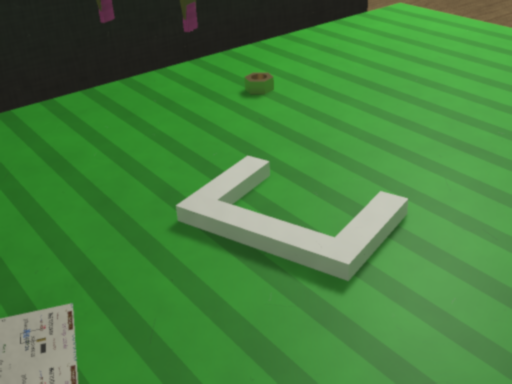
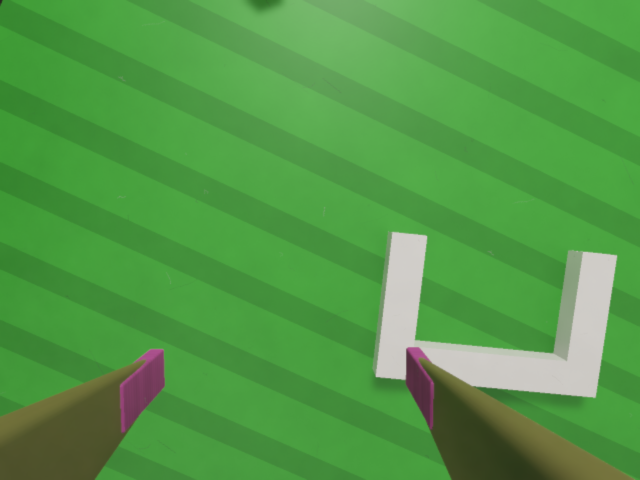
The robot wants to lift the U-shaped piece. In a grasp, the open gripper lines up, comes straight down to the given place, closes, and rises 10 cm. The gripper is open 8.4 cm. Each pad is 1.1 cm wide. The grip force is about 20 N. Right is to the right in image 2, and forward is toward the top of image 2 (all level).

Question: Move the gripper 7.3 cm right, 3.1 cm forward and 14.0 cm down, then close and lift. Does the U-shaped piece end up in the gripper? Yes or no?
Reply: Yes

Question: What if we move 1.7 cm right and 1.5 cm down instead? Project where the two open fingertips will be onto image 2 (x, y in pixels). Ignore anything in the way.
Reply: (223, 351) and (437, 349)

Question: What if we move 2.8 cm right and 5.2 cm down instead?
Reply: (266, 323) and (435, 323)

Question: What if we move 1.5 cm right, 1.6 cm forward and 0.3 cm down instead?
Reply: (210, 320) and (445, 319)

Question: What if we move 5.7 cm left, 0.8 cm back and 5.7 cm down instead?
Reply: (98, 338) and (264, 337)

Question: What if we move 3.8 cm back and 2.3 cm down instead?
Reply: (190, 433) and (390, 431)

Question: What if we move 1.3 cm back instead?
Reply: (165, 403) and (405, 401)

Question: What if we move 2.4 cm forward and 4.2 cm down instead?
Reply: (201, 278) and (383, 278)
